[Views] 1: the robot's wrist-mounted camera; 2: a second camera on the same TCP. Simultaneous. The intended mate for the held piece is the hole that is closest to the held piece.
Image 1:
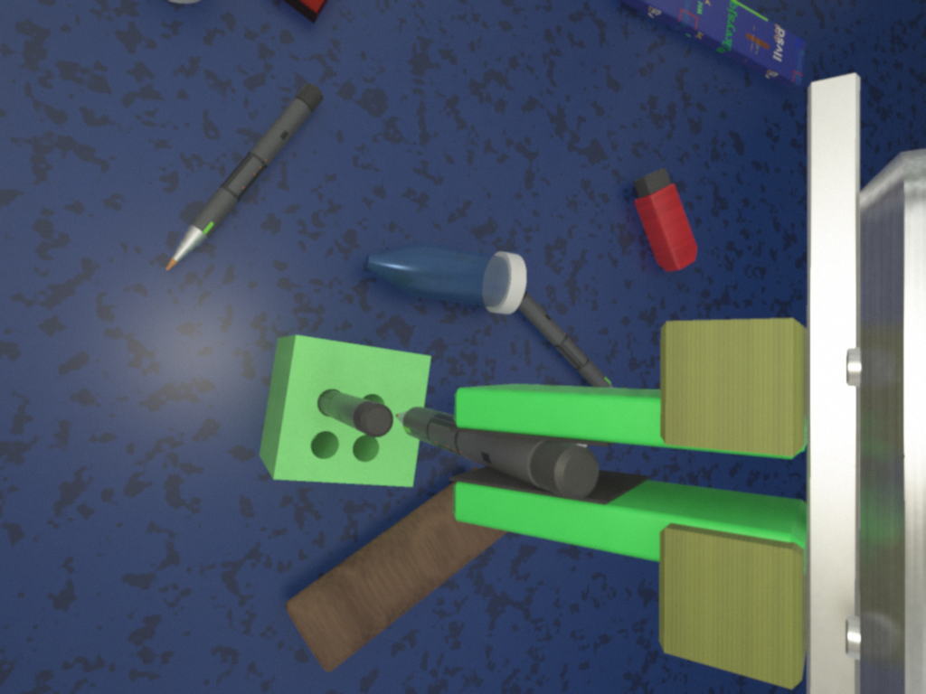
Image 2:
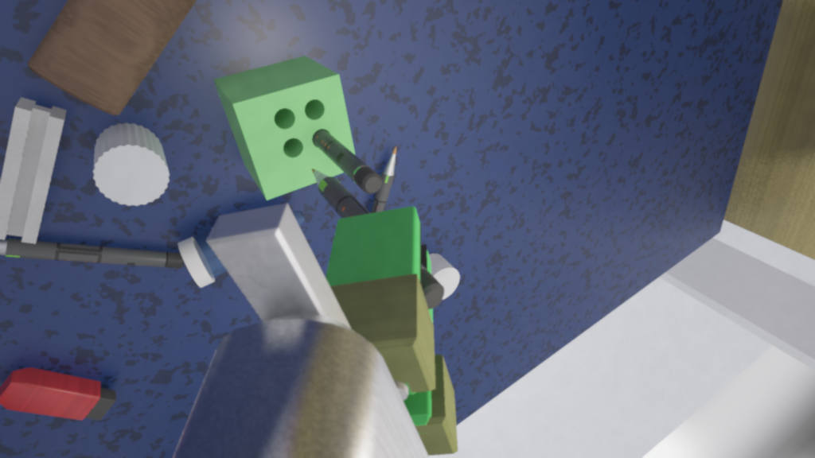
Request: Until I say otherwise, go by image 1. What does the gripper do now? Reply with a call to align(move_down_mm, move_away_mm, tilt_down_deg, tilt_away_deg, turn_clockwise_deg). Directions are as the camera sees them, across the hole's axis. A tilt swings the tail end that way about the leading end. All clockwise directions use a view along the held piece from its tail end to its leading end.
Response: align(0.0, -0.1, 0, 0, 0)
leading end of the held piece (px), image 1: [396, 415]
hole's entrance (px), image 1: [372, 407]
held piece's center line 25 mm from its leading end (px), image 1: [427, 425]
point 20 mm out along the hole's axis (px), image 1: [389, 413]
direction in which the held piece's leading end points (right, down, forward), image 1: [-0.42, 0.01, 0.91]
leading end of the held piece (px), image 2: [312, 169]
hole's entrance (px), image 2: [293, 148]
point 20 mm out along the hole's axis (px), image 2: [307, 163]
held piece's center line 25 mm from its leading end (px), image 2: [335, 194]
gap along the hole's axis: 26 mm
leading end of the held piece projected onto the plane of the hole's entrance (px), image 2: [292, 148]
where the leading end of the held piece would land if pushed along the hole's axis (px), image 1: [372, 407]
